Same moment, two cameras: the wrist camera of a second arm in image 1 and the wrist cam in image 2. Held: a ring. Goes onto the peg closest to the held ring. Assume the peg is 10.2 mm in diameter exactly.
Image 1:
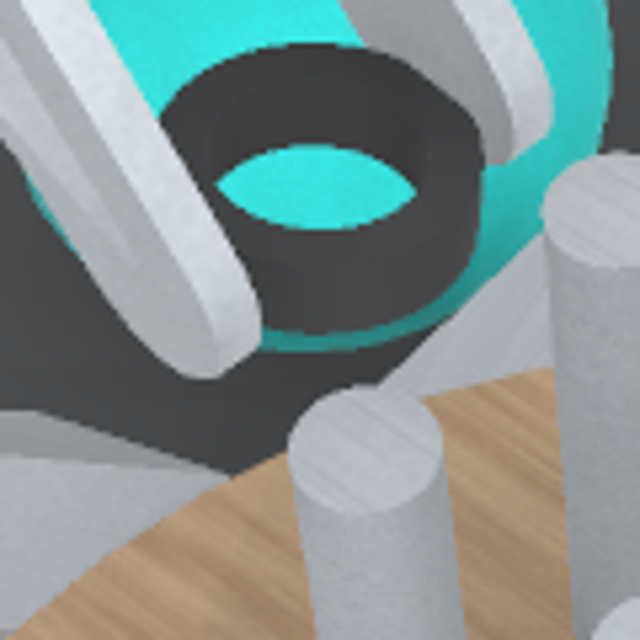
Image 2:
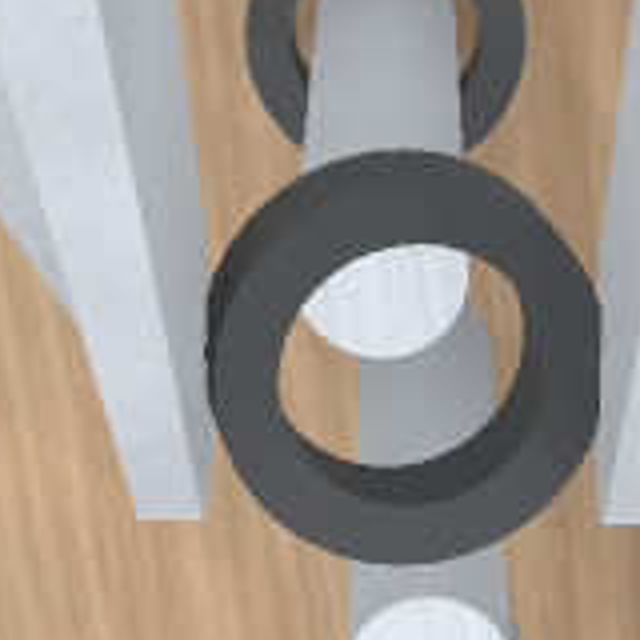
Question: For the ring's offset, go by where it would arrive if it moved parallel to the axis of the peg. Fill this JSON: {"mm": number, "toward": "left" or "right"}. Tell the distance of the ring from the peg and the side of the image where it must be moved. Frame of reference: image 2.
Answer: {"mm": 1, "toward": "left"}

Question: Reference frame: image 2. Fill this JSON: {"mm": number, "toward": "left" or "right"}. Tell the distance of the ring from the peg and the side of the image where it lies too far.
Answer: {"mm": 1, "toward": "right"}

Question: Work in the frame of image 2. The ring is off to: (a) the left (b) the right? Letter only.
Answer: b

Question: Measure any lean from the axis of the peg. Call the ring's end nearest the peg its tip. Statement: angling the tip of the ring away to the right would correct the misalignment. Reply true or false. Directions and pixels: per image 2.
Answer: true

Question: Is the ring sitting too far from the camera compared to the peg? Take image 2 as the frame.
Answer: No
